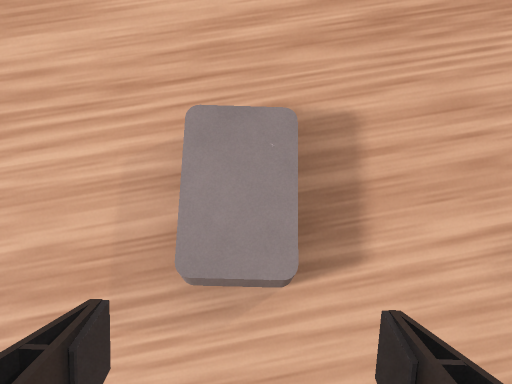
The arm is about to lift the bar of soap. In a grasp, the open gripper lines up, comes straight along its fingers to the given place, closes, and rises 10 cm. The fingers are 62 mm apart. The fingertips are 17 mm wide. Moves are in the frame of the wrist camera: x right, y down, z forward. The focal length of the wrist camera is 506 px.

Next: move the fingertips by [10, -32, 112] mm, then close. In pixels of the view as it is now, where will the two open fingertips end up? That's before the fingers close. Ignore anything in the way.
[203, 194] and [339, 200]

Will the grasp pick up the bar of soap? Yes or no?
No
